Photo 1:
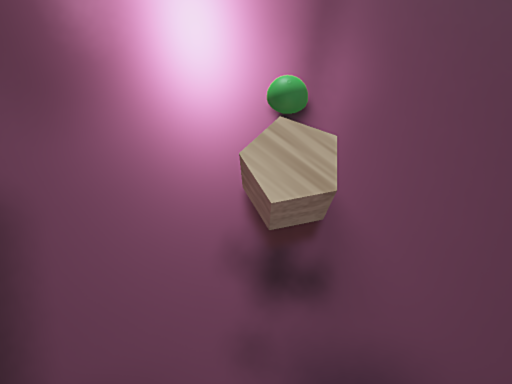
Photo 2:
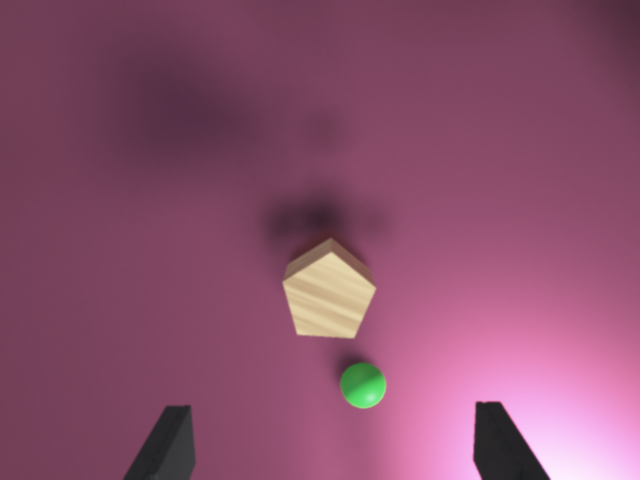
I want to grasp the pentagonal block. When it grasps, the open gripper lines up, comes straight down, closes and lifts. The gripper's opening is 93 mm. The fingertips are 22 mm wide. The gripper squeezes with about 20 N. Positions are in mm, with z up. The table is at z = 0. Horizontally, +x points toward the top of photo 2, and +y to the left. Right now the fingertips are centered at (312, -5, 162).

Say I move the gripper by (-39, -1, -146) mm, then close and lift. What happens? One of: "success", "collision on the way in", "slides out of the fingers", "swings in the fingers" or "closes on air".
closes on air

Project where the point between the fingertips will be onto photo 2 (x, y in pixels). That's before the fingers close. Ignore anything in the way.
(331, 350)

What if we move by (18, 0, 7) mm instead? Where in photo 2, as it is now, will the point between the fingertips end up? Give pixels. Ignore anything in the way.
(333, 396)

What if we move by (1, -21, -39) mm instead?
(384, 374)
